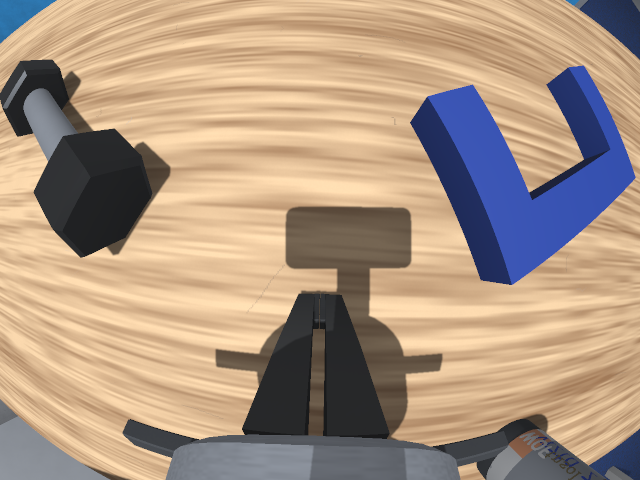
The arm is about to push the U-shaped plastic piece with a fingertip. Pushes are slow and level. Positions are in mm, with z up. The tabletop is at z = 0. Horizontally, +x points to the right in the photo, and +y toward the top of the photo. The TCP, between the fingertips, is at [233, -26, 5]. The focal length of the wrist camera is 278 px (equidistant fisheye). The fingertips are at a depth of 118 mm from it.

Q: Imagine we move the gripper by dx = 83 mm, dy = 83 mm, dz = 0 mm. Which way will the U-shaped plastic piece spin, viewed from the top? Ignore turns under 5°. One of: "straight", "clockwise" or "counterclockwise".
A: clockwise

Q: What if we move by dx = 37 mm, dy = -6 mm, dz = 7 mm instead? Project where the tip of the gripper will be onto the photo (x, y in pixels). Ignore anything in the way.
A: [406, 313]

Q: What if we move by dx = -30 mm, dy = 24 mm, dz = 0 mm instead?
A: [251, 241]

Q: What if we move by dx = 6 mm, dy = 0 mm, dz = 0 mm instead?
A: [333, 297]

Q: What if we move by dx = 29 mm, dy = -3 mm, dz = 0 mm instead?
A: [386, 302]
